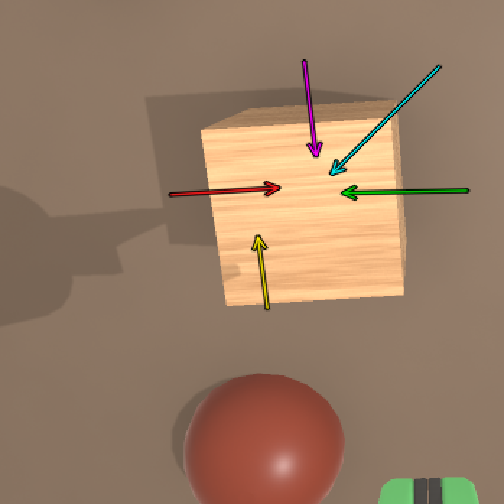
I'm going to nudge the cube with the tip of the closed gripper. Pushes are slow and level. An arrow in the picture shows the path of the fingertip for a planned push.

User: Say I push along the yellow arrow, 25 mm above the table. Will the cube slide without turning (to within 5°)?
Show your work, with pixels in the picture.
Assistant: The push goes from [267, 308] to [258, 237].
In the picture, it goes mostly up.
The center of mass is at [319, 193]. Projected to the push's height, it's at [321, 189].
The push's line passes left of the center of mass.
Pushing up, left of the center of mass, turns it clockwise.
Answer: No.
